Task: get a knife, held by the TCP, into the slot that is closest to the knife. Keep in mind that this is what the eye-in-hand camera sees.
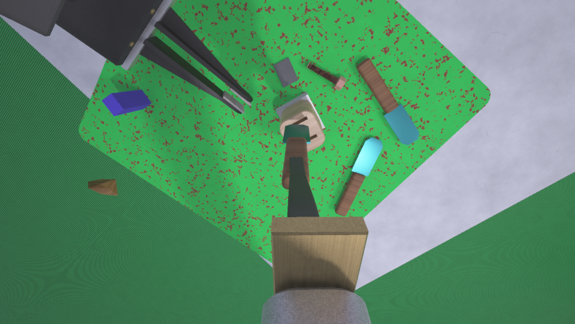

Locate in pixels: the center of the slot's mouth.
(296, 123)
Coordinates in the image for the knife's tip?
(296, 124)
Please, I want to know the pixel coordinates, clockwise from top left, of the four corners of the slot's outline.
(285, 127), (306, 116), (307, 119), (287, 130)
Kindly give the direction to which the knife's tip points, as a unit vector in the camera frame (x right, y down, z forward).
[0.04, -0.44, 0.90]
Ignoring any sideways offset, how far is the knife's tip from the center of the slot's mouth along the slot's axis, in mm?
Can't tell exactly from this far: probably 0 to 18 mm. A closer look would settle it.
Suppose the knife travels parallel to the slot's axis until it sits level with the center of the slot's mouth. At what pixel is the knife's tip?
(296, 121)
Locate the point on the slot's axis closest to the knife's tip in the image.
(296, 126)
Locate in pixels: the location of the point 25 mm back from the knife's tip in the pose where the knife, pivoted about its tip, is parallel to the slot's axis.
(297, 132)
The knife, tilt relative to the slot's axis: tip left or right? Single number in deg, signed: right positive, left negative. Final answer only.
1
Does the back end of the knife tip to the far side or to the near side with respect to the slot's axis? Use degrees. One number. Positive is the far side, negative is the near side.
-2
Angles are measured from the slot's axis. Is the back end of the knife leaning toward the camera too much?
Yes
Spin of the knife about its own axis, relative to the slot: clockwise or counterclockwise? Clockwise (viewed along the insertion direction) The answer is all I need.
Clockwise
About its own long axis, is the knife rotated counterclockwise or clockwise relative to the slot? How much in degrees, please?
30° clockwise
